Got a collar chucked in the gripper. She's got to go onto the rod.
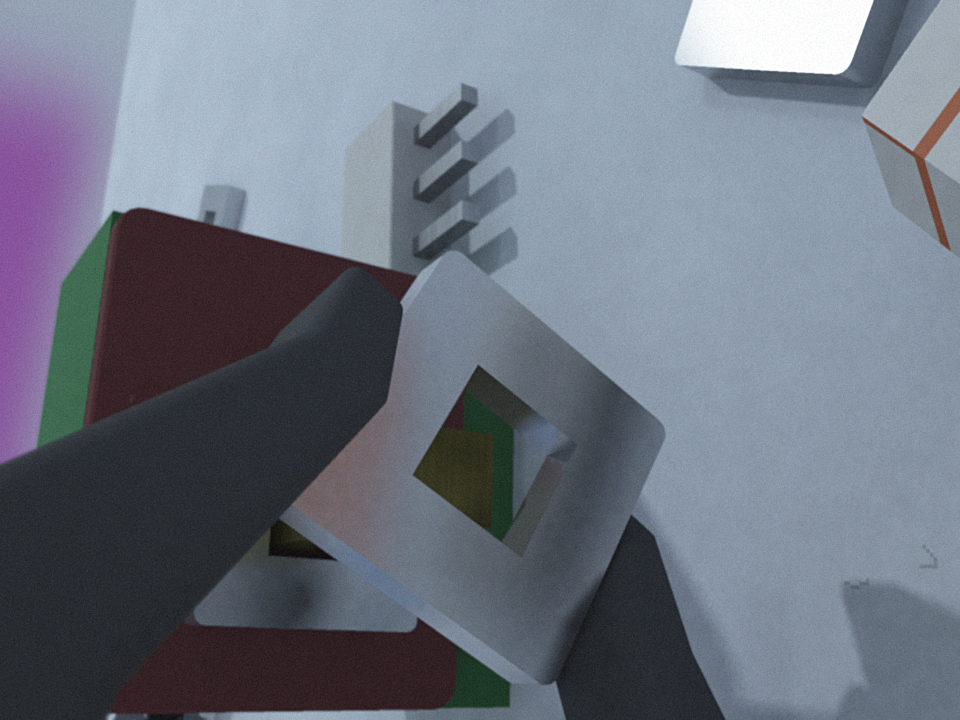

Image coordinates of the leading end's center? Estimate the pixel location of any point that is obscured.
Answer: x=470, y=469

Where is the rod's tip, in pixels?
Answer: x=452, y=476

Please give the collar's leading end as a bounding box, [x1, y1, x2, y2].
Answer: [261, 263, 636, 690]

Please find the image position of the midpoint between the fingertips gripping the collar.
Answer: x=477, y=446

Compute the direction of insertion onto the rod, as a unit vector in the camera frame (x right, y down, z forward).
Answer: [-0.55, 0.22, 0.81]

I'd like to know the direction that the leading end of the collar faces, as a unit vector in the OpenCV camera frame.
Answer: [-0.49, 0.25, 0.84]

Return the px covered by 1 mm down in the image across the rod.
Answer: 9.8

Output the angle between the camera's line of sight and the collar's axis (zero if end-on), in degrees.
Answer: 30 degrees

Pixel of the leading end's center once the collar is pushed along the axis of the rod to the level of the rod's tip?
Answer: x=445, y=475

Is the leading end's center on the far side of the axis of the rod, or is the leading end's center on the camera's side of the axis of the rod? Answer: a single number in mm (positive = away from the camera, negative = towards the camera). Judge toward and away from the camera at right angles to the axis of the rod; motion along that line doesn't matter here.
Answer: -0.8

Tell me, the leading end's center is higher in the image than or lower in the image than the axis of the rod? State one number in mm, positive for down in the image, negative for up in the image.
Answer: -0.2

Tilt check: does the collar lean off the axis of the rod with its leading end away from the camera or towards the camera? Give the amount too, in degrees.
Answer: Away, 3 degrees

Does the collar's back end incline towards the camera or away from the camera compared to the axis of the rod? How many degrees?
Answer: Towards, 3 degrees

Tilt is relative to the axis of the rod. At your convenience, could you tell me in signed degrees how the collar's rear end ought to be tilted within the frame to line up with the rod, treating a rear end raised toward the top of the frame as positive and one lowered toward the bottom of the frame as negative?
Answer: -3°

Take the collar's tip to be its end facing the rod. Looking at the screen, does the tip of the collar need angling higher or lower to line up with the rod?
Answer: Higher

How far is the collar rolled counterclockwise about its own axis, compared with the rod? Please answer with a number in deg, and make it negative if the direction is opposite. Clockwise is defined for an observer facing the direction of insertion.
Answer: -30

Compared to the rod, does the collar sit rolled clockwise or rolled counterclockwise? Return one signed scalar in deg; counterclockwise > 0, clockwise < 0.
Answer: -30

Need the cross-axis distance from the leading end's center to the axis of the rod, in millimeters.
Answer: 0.9 mm

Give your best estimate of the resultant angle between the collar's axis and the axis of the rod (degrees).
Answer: 4 degrees
